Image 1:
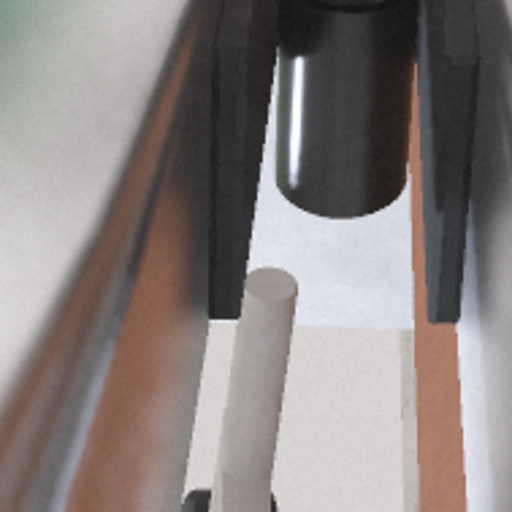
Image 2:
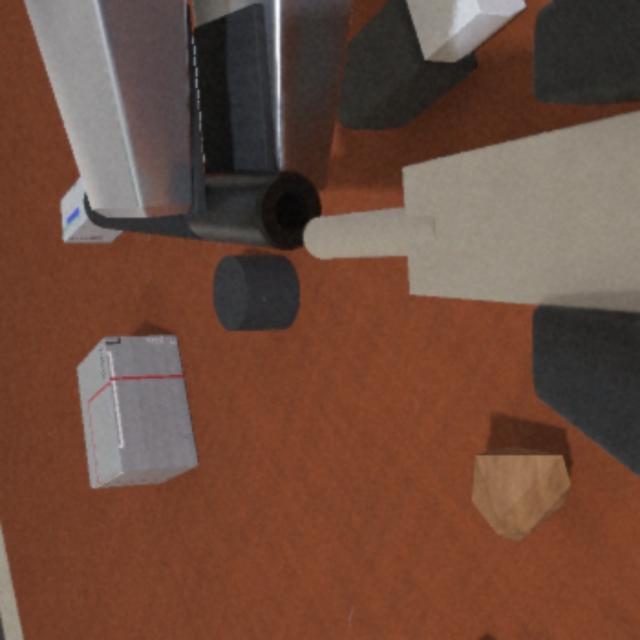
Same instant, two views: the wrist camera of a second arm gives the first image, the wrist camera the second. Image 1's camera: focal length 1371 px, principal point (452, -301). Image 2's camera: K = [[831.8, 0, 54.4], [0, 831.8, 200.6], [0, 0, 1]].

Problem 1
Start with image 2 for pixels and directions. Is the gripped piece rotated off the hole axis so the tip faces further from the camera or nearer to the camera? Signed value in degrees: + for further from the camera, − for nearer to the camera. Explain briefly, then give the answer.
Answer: If it were straight, the gripped piece would be seen about 39° from end-on
It's seen about 34° from end-on
Its back end leans 39 - 34 = 5° nearer to the camera, so its tip points further from the camera
So: 5
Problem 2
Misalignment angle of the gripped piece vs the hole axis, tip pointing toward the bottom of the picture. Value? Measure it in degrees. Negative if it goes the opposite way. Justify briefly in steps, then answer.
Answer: Tip at (320, 237)
20 mm back along its center line: (500, 224)
If it were straight, that would be at (524, 256)
The difference has a component of 30.9 px toward the top of the picture
At about 15.47 px/mm, that's 30.9 / 15.47 = 2.0 mm
Its back end leans asin(2.0 / 20) = 6° that way, so its tip points toward the bottom of the picture
So: 6
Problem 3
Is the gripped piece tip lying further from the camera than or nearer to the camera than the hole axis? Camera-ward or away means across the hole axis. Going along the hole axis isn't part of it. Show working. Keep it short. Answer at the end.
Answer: Image 2: tip at (320, 237), hole at (291, 210)
Image 1: tip at (270, 283), hole at (341, 179)
Let g be the gap along the axis, d the offset away from image 2's camera, and s the offset downward in image 2
s ≈ 2.3 mm
In image 2 it looks 2.6 mm out along the axis: 0.61 g + 0.8 d - 0.02 s = 2.6
In image 1 it looks 6.4 mm out along the axis: 0.79 g - 0.09 d - 0.61 s = 6.4
Solving: g = 9.4 mm, d = -3.9 mm
So: Nearer
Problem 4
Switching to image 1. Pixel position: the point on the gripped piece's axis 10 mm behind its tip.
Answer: (251, 419)
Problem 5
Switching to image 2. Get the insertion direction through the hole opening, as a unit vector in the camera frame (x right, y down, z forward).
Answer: [-0.36, -0.02, 0.93]
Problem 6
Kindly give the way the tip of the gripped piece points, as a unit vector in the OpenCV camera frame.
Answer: [-0.27, 0.09, 0.96]
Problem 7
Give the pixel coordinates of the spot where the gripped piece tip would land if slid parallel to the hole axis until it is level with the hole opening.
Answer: (257, 231)
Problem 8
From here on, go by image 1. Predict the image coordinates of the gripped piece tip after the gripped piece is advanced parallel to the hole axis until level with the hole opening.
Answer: (274, 159)
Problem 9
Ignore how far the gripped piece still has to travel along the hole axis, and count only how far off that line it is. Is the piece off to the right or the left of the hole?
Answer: It's off to the left.
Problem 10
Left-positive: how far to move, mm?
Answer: -4.1 mm
